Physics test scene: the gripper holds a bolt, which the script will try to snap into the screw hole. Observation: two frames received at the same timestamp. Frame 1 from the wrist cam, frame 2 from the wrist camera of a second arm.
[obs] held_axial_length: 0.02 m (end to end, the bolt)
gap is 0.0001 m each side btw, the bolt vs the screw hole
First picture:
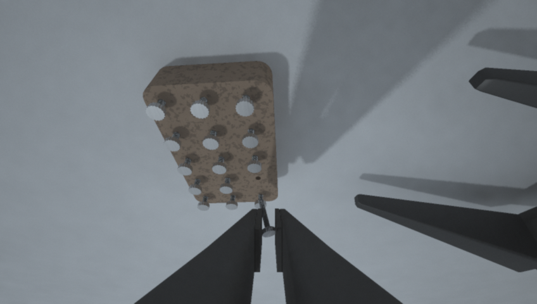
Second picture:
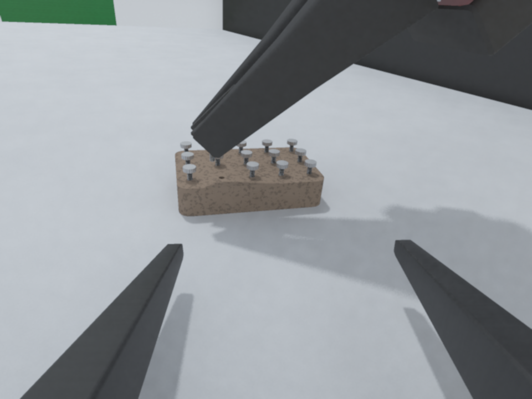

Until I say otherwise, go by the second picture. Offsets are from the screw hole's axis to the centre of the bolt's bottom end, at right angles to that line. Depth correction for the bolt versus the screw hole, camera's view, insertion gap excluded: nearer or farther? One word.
farther

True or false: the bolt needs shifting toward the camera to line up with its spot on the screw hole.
False

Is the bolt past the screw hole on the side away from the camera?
No

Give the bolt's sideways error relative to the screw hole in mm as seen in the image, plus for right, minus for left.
-5 mm

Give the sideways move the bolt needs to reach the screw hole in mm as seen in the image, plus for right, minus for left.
+5 mm

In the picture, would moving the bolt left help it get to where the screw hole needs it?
No
